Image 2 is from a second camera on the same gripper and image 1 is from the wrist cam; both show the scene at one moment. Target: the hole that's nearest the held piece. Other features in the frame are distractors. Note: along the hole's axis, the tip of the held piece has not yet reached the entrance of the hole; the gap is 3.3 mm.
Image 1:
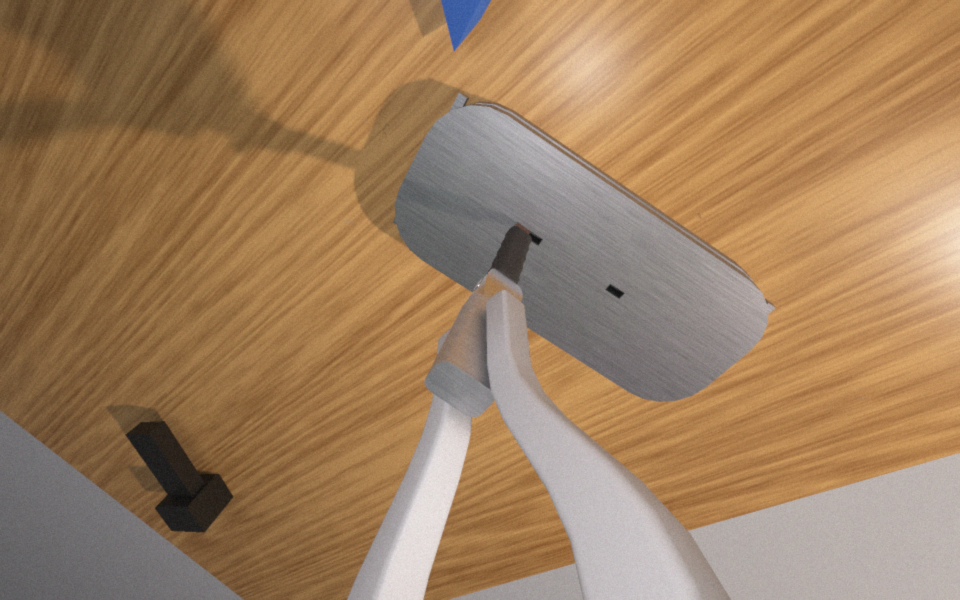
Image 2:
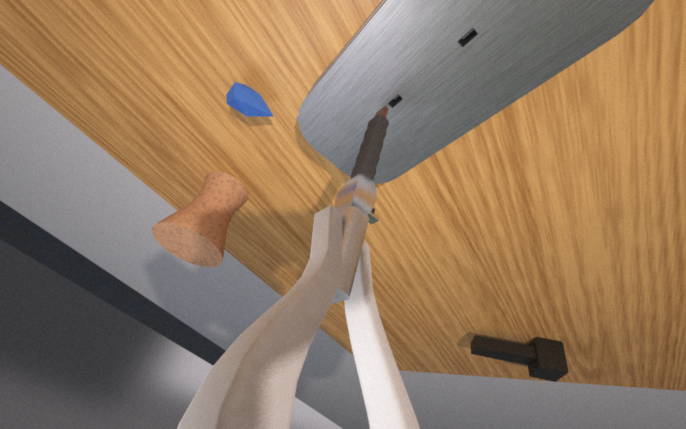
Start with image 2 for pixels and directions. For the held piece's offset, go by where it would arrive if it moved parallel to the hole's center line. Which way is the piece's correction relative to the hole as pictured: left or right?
Right
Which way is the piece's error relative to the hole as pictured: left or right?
Left
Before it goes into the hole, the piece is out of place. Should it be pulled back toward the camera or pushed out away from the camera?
Pulled back
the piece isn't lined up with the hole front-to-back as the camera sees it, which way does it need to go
forward, toward the camera
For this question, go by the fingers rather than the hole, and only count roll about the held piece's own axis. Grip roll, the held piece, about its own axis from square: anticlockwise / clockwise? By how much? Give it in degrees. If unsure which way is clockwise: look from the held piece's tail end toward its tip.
11.8° anticlockwise
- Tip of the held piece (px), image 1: (522,228)
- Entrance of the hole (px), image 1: (533,237)
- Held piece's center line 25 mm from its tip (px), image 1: (510,256)
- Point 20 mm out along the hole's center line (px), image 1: (526,260)
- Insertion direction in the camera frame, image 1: [0.20, -0.45, 0.87]
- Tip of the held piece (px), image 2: (382,110)
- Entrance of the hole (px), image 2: (395,101)
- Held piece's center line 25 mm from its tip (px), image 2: (371,147)
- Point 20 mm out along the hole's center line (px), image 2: (387,129)
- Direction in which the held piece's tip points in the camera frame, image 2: [0.24, -0.74, 0.63]
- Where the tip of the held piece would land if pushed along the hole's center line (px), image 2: (383,106)
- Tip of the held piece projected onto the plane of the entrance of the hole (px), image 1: (523,225)
